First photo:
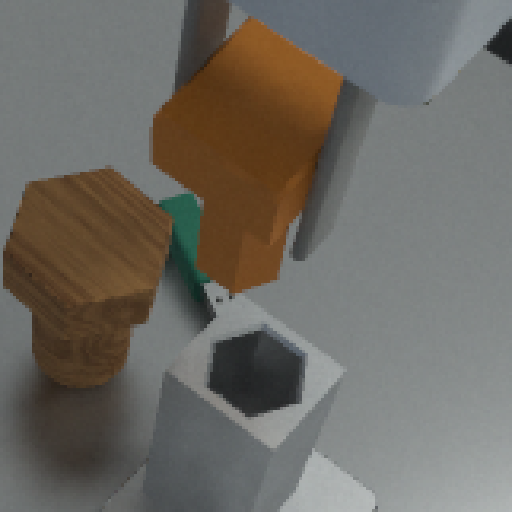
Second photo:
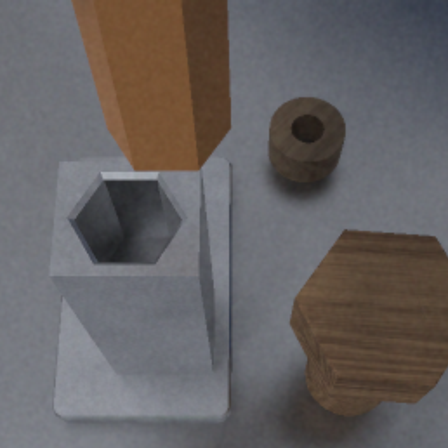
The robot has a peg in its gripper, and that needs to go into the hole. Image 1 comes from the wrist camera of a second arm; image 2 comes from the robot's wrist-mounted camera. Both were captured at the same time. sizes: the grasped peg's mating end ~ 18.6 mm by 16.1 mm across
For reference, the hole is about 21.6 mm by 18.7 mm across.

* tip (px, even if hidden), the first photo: [239, 254]
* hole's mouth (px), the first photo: [256, 369]
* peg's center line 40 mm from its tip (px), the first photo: [259, 134]
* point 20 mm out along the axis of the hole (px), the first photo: [271, 318]
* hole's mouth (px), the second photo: [127, 217]
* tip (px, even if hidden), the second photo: [169, 131]
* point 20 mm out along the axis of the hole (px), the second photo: [103, 146]
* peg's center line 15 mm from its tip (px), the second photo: [154, 33]
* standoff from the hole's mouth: 2.71 cm
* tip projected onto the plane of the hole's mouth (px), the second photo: [186, 231]
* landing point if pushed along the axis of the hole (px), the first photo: [221, 327]
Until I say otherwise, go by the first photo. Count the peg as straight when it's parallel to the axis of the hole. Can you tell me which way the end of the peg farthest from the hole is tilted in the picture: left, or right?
Left
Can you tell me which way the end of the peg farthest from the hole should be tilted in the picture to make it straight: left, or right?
Right
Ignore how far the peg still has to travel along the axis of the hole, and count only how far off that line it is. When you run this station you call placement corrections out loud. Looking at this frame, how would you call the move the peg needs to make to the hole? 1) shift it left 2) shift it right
2
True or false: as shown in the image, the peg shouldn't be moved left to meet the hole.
True
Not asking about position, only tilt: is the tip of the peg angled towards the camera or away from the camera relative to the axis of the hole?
away
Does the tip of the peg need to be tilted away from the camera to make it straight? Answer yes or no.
no
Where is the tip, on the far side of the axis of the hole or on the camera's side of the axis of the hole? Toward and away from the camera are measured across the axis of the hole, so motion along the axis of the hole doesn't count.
far side
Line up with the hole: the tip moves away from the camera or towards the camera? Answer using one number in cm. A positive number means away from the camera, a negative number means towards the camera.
-0.78
